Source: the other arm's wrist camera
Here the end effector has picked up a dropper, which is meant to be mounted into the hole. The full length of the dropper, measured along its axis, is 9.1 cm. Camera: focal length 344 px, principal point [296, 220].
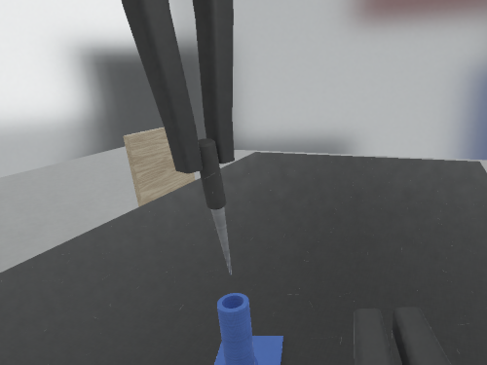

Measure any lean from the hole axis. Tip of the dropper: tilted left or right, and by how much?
Right by 4°
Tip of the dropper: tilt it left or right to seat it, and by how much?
Left by 4°
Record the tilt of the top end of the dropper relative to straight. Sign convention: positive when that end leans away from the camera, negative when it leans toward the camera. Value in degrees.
-9°
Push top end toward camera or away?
away
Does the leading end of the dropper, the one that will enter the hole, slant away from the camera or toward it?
away
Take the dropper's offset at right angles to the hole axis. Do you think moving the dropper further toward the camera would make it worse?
No
